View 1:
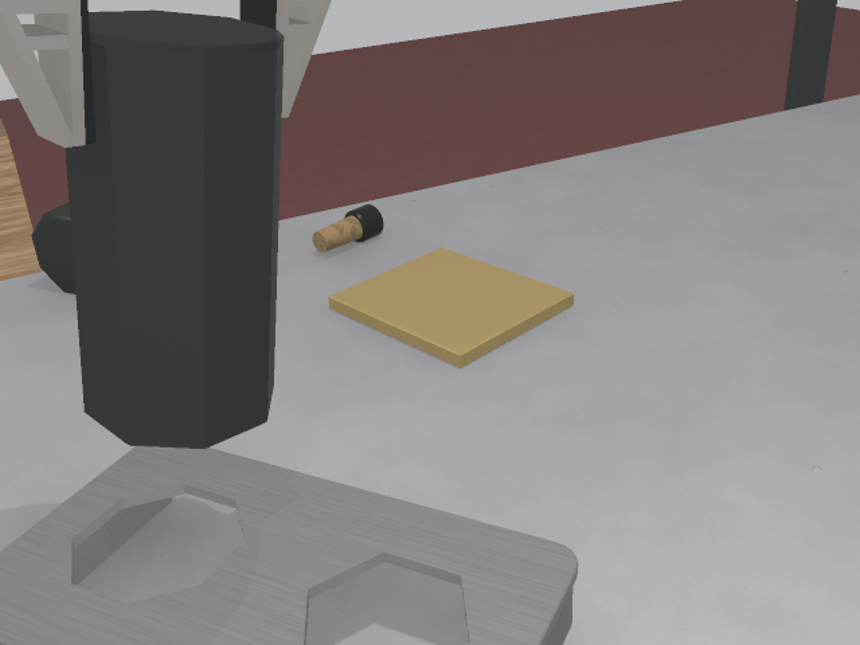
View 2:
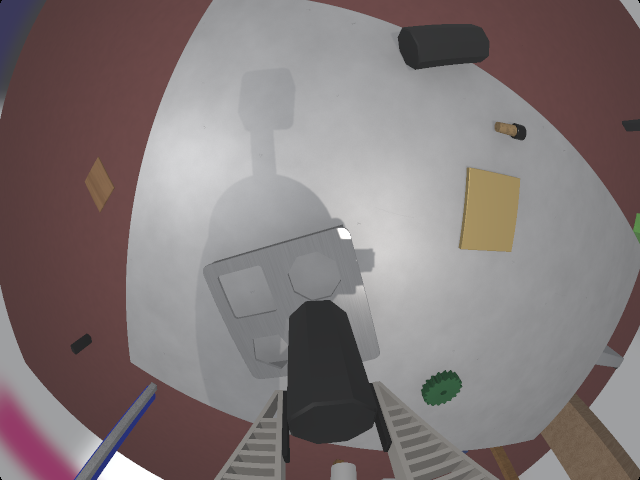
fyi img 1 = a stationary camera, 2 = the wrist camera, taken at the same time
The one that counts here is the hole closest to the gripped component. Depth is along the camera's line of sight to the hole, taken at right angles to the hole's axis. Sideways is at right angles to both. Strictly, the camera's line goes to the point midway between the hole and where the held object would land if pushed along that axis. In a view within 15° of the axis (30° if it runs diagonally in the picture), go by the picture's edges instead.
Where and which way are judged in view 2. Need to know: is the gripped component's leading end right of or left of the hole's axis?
Right
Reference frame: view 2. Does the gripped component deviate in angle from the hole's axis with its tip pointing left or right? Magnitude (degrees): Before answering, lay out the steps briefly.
Tip at (318, 323)
50 mm back along its center line: (326, 379)
If it were straight, that would be at (313, 374)
The difference has a component of 14.0 px right
At about 2.01 px/mm, that's 14.0 / 2.01 = 7.0 mm
Its tail end leans asin(7.0 / 50) = 8° that way, so its tip points left
Final answer: Left, 8°
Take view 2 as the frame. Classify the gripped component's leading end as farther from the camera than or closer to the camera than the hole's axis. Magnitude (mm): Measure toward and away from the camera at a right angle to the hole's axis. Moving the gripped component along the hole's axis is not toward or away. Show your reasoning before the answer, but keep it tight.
View 2: tip at (318, 323), hole at (314, 277)
View 1: tip at (183, 402), hole at (157, 539)
Let g be the gap along the axis, d the offset away from view 2's camera, and s the offset to the right in view 2
s ≈ 7.4 mm
In view 2 it looks 29.9 mm out along the axis: 0.36 g + 0.93 d - 0.05 s = 29.9
In view 1 it looks 26.5 mm out along the axis: 0.79 g - 0.58 d + 0.18 s = 26.5
Solving: g = 43.4 mm, d = 15.7 mm
Final answer: Farther, 15.7 mm
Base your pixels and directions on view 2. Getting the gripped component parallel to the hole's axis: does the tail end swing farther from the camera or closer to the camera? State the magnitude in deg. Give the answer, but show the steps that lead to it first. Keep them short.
If it were straight, the gripped component would be seen about 32° from end-on
It's seen about 37° from end-on
Its tail end leans 37 - 32 = 5° farther from the camera, so its tip points closer to the camera
Final answer: Closer, 5°
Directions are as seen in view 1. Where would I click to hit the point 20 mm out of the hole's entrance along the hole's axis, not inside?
(141, 473)
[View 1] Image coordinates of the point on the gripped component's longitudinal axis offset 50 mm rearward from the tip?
(179, 179)
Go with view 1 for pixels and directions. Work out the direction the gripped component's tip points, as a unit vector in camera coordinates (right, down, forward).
[-0.10, 0.90, 0.43]
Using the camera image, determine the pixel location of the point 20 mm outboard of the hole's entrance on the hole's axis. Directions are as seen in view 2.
(312, 287)
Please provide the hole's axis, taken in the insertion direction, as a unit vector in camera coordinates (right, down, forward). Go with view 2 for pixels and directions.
[0.04, -0.21, 0.98]
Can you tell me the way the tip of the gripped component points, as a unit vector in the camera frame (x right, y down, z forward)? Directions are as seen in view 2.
[-0.08, -0.29, 0.95]
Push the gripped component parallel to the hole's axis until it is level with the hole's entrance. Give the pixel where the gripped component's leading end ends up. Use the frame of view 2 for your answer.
(320, 296)
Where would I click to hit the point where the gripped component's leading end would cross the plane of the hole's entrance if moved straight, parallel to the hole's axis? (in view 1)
(215, 556)
